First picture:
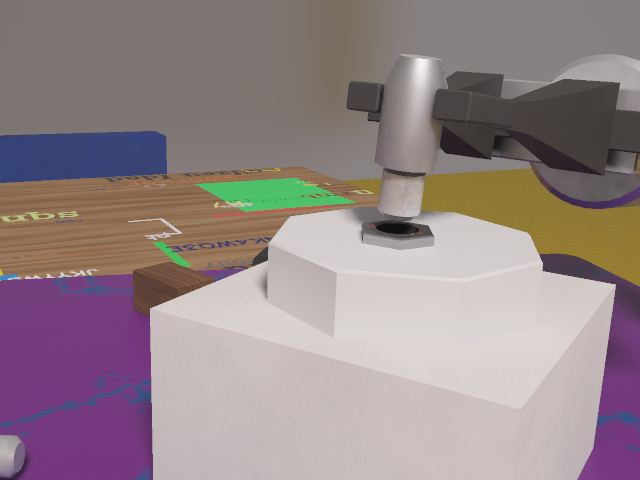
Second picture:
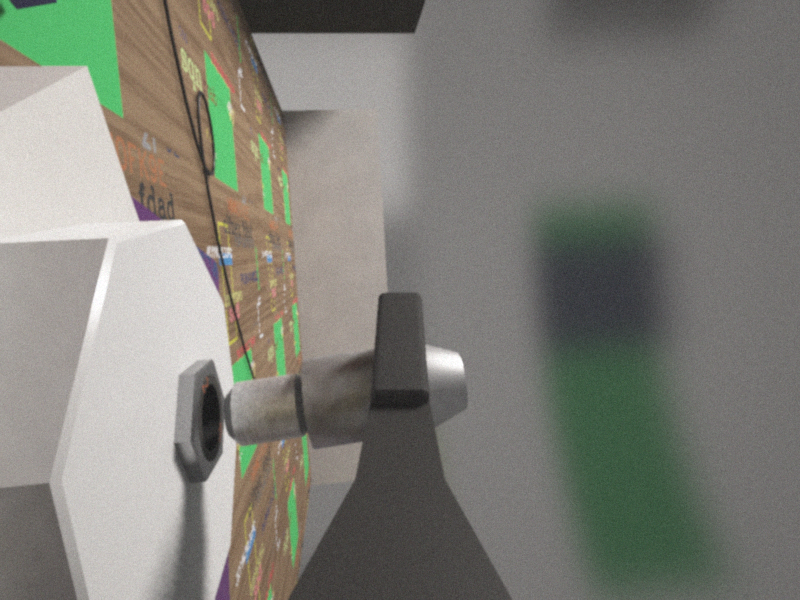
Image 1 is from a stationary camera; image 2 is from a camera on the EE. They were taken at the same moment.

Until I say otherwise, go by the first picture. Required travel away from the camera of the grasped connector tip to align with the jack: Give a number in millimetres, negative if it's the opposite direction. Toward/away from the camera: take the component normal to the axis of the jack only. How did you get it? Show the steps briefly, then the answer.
The first picture: leading end at (397, 216), jack at (397, 228)
The second picture: leading end at (230, 415), jack at (211, 417)
Let g be the gap along the axis, d the offset away from the first picture's camera, and s the offset to the right in the first picture
s ≈ -0.1 mm
In the first picture it looks 3.2 mm out along the axis: 0.97 g + 0.24 d = 3.2
In the second picture it looks 0.0 mm across the axis (down is positive): 0.95 d - 0.3 s = 0.0
Solving: g = 3.3 mm, d = 0.0 mm
Final answer: 0.0
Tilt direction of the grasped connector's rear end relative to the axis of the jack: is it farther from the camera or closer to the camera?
Closer
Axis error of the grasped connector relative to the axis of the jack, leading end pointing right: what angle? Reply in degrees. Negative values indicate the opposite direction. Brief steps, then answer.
Leading end at (397, 216)
30 mm back along its center line: (413, 103)
If it were straight, that would be at (405, 102)
The difference has a component of 8.8 px right
At about 3.97 px/mm, that's 8.8 / 3.97 = 2.2 mm
Its rear end leans asin(2.2 / 30) = 4° that way, so its leading end points left
Final answer: -4
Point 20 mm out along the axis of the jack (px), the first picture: (402, 153)
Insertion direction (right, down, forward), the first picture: [-0.04, 0.97, 0.26]
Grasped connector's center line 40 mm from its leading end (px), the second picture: (452, 381)
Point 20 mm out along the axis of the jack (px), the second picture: (325, 406)
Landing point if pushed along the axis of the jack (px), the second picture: (211, 417)
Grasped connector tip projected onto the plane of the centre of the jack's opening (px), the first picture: (397, 228)
